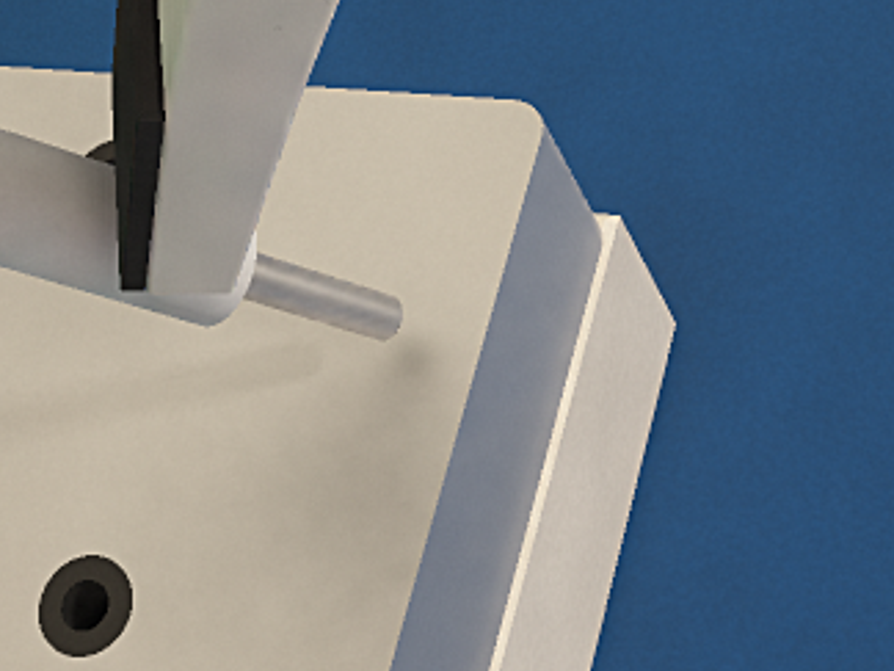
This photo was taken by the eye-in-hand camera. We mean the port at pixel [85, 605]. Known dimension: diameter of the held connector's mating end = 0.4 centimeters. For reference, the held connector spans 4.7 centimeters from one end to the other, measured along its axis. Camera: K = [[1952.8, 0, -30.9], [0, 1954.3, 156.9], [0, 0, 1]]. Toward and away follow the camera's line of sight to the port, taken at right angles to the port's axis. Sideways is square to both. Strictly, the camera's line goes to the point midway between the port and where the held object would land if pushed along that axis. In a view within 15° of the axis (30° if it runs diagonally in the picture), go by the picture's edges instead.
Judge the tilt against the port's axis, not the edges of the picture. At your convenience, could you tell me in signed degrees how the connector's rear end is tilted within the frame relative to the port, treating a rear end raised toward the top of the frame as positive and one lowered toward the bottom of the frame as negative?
-25°
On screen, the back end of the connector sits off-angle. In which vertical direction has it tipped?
Down
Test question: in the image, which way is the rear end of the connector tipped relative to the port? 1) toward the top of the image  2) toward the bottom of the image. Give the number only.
2
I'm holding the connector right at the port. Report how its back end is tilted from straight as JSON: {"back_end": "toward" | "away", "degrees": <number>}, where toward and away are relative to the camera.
{"back_end": "away", "degrees": 20}
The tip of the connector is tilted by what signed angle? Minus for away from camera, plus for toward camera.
+20°
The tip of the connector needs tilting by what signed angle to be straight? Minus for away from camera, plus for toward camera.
-20°
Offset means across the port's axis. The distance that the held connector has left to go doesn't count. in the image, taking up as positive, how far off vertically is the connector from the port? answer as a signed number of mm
+36.1 mm
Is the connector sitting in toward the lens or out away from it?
in
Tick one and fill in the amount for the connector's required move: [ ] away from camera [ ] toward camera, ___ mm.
Away from camera, 4.4 mm
